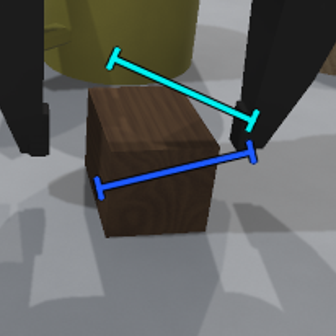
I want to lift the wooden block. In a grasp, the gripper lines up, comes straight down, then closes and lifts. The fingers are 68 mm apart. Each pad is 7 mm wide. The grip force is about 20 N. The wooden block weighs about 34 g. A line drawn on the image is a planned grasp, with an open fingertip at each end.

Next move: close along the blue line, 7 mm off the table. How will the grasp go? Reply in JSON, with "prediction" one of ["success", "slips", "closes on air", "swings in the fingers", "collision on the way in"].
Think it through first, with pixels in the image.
Open fingertips: (99, 188) and (251, 151)
Way in: a finger hits the wooden block at (103, 131).
Answer: {"prediction": "collision on the way in"}
